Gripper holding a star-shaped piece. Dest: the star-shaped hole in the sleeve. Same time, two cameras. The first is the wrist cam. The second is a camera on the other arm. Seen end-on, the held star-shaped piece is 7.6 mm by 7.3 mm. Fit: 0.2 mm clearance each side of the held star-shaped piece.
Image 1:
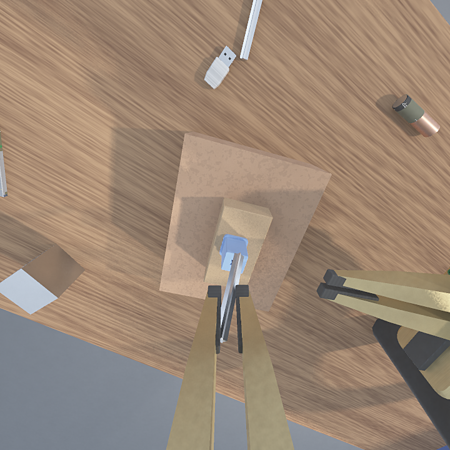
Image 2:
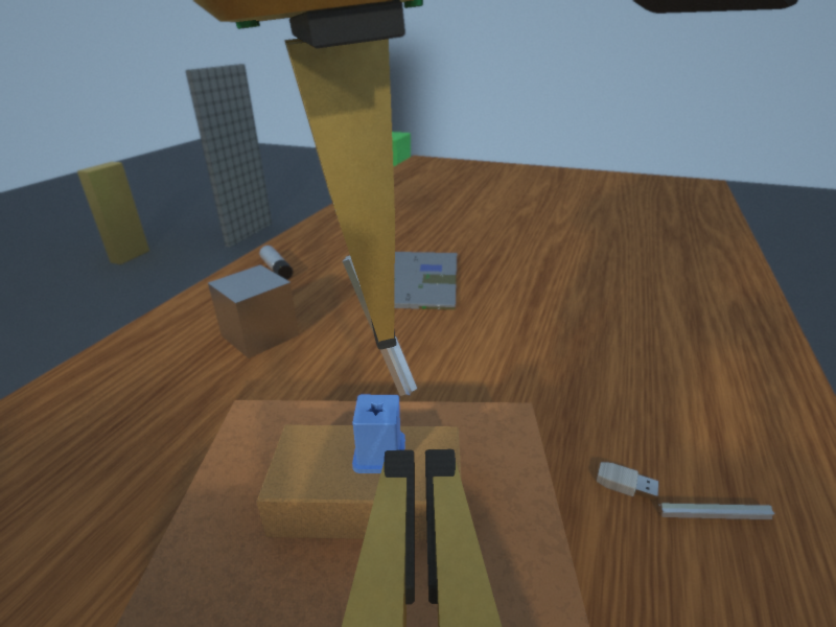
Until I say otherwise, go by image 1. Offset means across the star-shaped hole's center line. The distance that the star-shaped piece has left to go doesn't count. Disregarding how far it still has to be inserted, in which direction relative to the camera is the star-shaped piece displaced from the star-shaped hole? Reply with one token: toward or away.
toward
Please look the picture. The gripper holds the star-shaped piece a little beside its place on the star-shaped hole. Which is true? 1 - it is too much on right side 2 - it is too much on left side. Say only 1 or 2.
1
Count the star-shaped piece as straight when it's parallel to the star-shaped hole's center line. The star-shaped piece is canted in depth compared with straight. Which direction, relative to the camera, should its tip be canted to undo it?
Away from the camera
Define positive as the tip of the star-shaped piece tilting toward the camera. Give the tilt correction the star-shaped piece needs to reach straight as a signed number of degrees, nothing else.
-16
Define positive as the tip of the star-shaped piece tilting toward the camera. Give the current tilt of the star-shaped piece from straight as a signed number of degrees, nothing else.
16
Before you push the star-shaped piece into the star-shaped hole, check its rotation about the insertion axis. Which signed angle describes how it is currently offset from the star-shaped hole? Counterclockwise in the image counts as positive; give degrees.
+16°
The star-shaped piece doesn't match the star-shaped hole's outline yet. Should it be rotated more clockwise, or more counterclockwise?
It should be rotated more clockwise.
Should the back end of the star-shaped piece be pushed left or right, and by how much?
Right, 13°
